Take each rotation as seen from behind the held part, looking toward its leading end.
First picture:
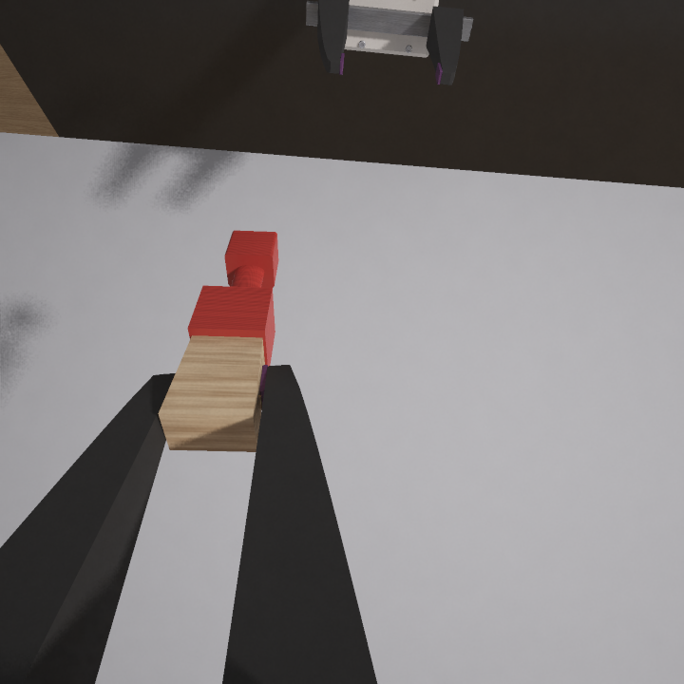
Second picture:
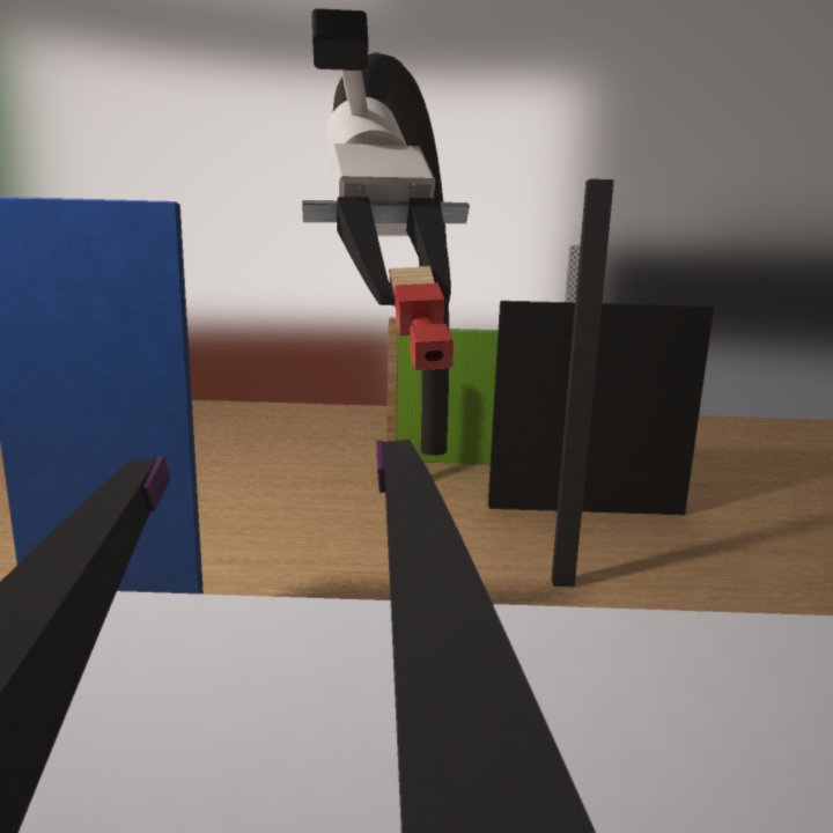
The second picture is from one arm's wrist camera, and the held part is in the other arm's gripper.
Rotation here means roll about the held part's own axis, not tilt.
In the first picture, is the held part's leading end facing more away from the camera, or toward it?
Away
